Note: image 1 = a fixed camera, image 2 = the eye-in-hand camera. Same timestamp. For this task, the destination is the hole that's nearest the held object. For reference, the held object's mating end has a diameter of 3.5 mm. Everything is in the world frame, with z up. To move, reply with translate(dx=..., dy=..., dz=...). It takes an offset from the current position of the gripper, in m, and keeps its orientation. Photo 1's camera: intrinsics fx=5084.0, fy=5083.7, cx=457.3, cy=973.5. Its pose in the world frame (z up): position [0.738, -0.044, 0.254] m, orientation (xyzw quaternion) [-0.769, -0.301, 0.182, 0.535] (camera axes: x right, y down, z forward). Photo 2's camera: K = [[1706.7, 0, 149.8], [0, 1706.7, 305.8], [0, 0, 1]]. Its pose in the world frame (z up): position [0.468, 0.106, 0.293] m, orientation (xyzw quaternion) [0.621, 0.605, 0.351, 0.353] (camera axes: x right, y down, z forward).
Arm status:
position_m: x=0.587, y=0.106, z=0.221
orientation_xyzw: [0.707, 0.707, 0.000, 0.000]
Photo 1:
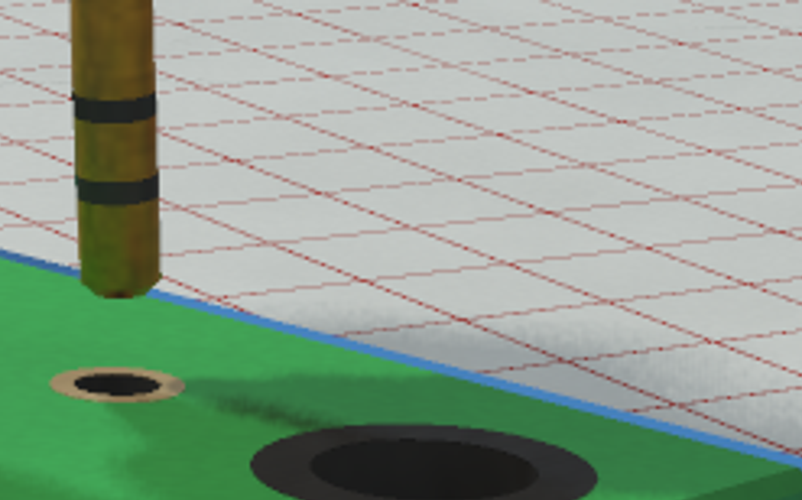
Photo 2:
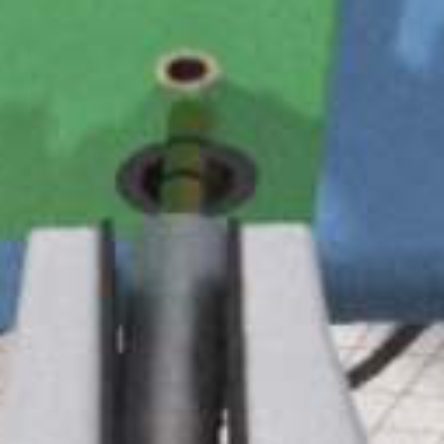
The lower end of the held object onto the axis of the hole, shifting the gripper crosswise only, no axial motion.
translate(dx=0.000, dy=0.000, dz=0.000)
